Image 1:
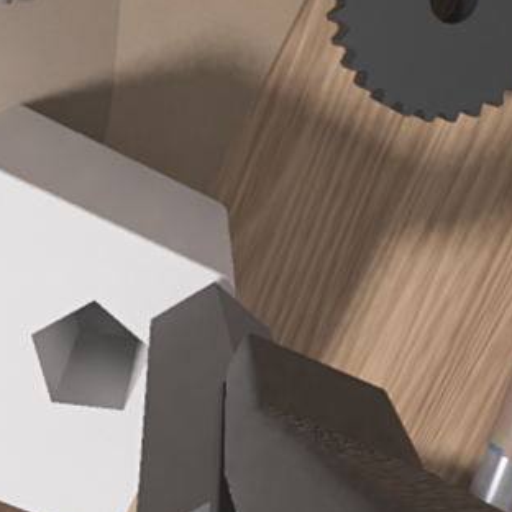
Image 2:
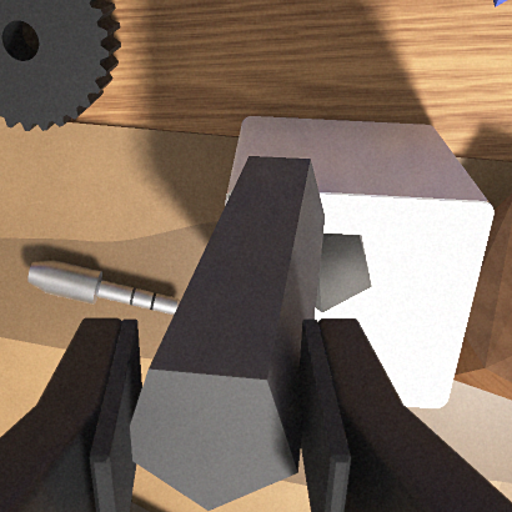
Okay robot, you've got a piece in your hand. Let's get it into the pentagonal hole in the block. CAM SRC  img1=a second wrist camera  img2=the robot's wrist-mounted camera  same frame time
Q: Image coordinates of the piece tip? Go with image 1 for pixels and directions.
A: [208, 343]
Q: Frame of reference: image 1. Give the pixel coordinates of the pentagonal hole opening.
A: [90, 360]
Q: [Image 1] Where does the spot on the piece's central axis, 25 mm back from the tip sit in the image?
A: [215, 383]
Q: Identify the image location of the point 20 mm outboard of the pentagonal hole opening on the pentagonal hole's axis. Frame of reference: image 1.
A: [77, 401]
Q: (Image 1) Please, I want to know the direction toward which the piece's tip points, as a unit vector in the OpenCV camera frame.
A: [-0.08, -0.39, 0.92]
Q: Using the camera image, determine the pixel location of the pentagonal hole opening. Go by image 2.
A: [327, 270]
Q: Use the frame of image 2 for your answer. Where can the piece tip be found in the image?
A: [277, 198]
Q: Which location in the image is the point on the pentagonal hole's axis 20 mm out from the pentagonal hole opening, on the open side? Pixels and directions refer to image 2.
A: [332, 309]
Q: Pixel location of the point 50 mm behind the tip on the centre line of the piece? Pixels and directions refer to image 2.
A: [249, 296]
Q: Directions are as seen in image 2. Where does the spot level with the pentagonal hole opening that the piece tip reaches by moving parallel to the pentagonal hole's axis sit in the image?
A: [277, 194]
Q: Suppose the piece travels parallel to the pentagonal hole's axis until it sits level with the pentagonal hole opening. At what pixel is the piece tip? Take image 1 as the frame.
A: [208, 338]
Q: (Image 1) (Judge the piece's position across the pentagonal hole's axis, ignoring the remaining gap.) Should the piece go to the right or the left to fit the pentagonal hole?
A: It should go to the left.
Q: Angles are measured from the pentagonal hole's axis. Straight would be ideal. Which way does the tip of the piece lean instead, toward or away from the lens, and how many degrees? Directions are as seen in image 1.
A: Away from the lens, 5°
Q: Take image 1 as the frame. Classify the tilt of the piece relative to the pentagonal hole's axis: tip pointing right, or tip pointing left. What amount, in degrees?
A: left, 1°
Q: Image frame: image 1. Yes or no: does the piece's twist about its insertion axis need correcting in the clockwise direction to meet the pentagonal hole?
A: Yes
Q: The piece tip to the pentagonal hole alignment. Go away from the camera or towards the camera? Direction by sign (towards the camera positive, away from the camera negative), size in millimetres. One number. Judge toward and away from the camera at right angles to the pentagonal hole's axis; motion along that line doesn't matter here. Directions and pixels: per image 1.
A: -8.4
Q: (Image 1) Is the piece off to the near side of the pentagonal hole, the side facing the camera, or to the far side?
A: near
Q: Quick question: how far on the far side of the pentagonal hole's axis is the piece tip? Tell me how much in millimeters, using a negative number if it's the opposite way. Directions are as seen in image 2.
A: -20.1
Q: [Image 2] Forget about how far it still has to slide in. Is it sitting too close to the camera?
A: Yes
